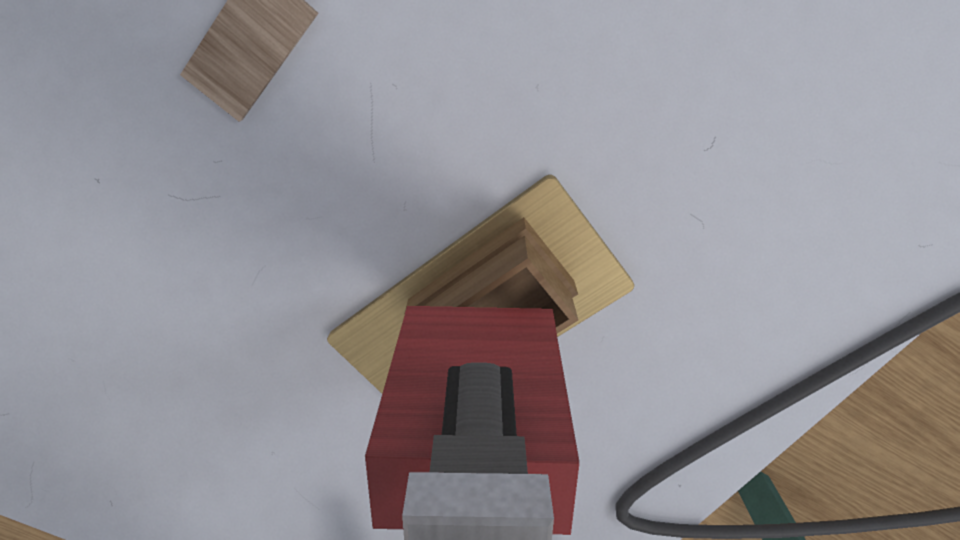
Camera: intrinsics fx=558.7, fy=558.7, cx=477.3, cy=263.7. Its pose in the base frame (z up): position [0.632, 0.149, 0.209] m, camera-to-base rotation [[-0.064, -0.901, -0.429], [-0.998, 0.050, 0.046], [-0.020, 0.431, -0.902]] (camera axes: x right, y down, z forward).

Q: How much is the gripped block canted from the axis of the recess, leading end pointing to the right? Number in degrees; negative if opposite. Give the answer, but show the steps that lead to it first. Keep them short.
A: Leading end at x=479, y=336
10 mm back along its center line: x=478, y=353
If it were straight, that would be at x=478, y=353
The difference has a component of 0.3 px to the left
At about 3.0 px/mm, that's 0.3 / 3.0 = 0.1 mm
Its back end leans asin(0.1 / 10) = 1° that way, so its leading end points to the right
=> 1
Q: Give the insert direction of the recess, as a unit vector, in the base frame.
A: [0.00, 0.00, -1.00]
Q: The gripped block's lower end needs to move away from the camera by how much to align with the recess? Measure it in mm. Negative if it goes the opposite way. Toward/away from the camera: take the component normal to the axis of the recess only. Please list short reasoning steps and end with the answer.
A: Leading end at x=479, y=336, recess at x=490, y=331
Gap along the axis ≈ 7.8 mm
Pushed straight in, it lands at x=479, y=325
Its miss has a component of 6.3 px nearer to the camera
Scale that way ≈ 2.35 px/mm
Offset = 6.3 / 2.35 = 2.7 mm
=> 2.7
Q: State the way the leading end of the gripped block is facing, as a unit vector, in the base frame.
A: [0.01, -0.01, -1.00]
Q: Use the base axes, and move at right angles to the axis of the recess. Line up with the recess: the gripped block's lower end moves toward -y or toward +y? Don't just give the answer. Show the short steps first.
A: Move to the right ≈ 3.9 mm, along [-0.07, -1.00, 0.00]
Move further from the camera ≈ 2.7 mm, along [-1.00, 0.07, 0.00]
y: 3.9 × -1.0 + 2.7 × 0.07 = -3.7 mm
=> -y
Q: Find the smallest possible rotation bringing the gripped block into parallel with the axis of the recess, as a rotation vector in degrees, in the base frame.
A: [1, 0, 0]
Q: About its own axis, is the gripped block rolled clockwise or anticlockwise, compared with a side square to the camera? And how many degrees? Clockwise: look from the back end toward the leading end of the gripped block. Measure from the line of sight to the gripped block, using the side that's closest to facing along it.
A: 2° anticlockwise
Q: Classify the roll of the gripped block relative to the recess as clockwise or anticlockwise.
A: Clockwise
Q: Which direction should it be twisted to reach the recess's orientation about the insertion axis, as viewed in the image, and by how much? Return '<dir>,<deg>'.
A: counterclockwise,39
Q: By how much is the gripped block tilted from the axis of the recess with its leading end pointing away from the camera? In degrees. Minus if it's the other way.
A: 0
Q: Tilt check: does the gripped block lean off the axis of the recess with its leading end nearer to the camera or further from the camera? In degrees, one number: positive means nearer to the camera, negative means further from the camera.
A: 0
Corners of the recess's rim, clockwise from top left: x=413, y=343, x=526, y=267, x=569, y=319, x=458, y=389
